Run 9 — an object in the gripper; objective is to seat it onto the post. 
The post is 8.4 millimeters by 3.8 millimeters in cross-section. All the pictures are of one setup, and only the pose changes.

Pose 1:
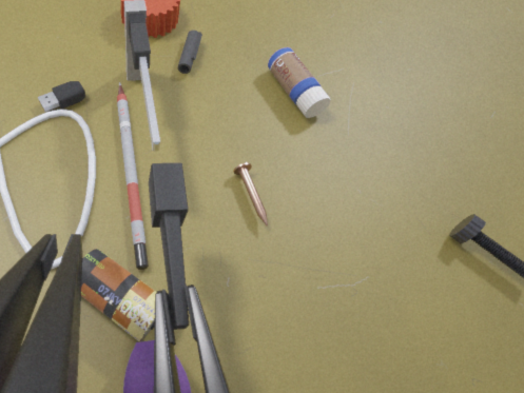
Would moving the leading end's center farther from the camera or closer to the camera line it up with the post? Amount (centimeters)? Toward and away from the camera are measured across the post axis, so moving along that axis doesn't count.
farther, 1.26 cm
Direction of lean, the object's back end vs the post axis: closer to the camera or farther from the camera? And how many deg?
0°
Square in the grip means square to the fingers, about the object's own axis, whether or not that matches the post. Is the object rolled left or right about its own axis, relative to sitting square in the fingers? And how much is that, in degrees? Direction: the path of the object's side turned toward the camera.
right, 17°
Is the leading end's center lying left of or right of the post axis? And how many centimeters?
right, 0.19 cm
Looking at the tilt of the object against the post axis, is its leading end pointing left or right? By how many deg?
right, 3°
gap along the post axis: 2.45 cm

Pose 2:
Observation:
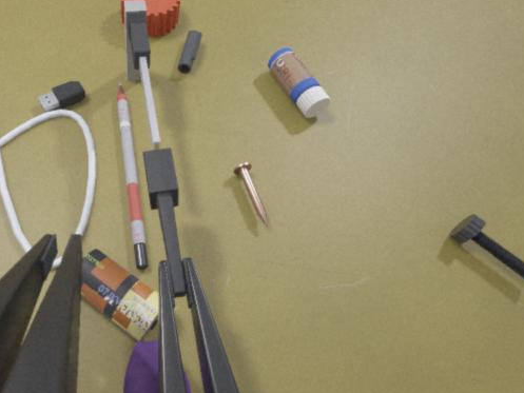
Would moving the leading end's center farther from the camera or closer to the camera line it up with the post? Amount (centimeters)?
farther, 0.19 cm
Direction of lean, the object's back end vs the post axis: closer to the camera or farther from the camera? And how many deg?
0°
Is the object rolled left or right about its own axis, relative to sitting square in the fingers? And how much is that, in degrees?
left, 5°
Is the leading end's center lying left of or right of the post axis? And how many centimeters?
left, 0.05 cm
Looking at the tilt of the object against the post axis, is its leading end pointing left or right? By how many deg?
0°
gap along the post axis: 0.90 cm

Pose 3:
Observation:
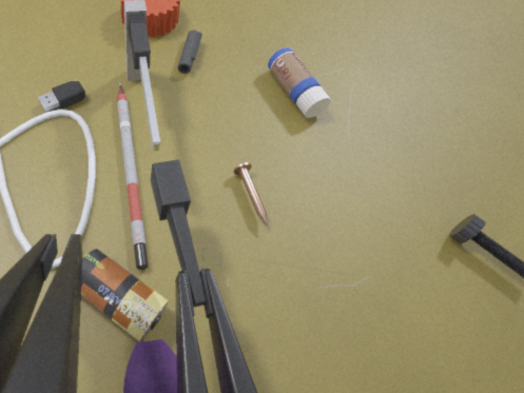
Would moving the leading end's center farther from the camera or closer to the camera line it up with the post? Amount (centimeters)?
closer, 0.41 cm
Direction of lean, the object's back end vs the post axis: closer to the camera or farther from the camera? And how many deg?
farther, 2°
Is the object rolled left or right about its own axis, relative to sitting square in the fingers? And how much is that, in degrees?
left, 2°
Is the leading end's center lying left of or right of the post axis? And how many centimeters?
right, 0.21 cm
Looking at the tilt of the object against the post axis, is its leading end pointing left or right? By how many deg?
left, 4°
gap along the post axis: 1.29 cm

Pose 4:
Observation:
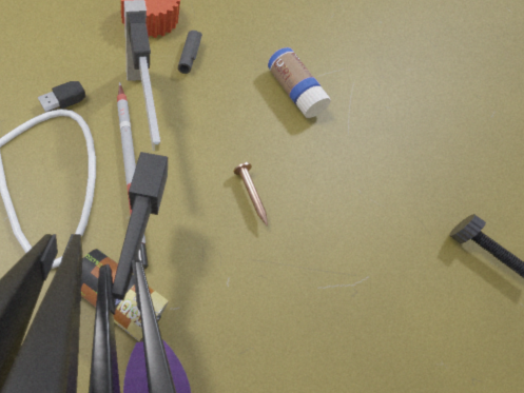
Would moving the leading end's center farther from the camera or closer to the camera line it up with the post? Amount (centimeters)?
farther, 0.09 cm
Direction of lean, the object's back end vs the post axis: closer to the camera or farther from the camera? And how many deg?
closer, 3°
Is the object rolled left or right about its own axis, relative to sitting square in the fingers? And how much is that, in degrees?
right, 4°
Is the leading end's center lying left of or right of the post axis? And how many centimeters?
left, 0.26 cm
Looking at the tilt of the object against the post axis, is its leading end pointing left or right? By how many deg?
right, 20°
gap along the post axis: 1.11 cm

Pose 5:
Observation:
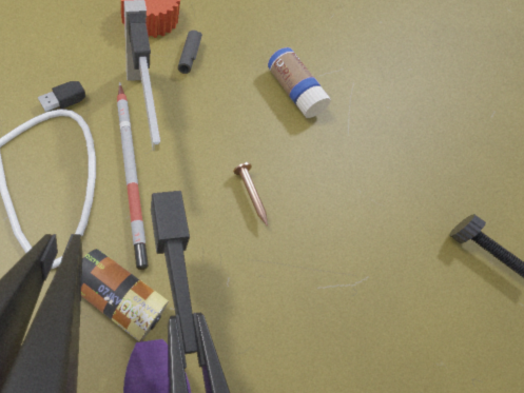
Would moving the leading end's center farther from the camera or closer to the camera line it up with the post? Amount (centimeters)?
0.00 cm
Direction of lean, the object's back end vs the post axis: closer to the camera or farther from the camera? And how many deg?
0°
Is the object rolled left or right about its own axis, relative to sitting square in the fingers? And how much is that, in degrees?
0°
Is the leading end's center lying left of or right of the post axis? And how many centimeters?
0.00 cm
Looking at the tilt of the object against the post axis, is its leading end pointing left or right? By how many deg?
0°
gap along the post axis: 3.31 cm

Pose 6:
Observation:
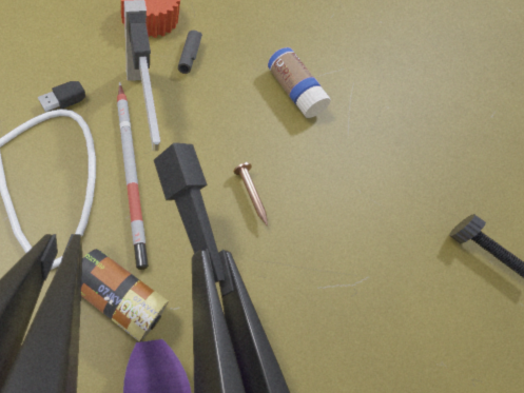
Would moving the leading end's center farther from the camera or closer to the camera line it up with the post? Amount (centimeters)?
closer, 0.16 cm
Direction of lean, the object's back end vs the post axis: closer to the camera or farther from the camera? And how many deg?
farther, 10°
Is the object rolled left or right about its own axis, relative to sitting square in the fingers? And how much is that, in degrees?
right, 9°
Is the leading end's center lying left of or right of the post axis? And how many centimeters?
right, 0.84 cm
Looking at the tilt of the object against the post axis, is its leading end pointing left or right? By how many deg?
left, 7°
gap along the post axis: 0.37 cm
